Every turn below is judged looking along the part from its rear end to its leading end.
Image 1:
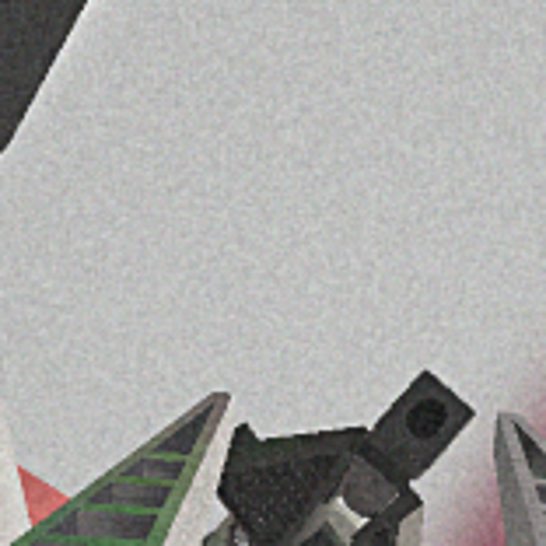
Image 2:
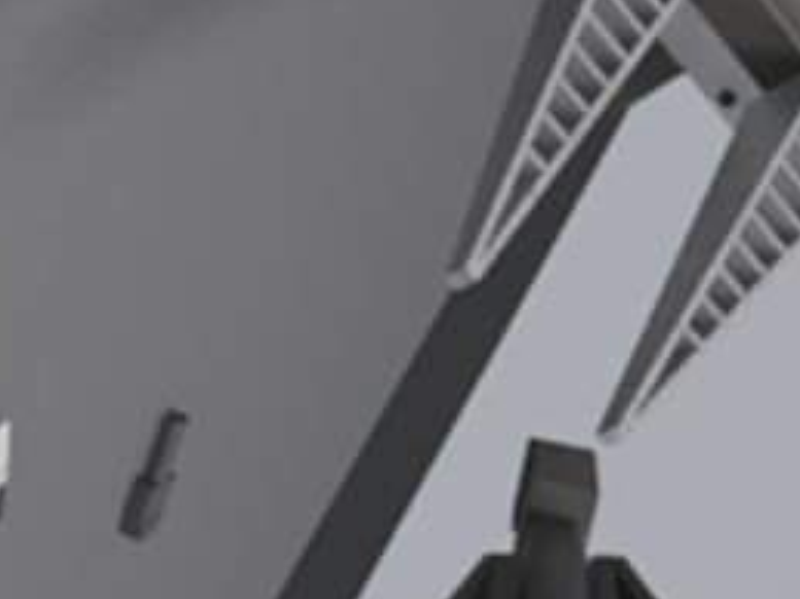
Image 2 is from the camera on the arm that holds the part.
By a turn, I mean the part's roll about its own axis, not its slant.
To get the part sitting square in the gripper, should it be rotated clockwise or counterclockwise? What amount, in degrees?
counterclockwise, 11°

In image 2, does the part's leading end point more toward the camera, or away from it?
away

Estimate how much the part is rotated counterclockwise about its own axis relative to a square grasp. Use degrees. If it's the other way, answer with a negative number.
-11
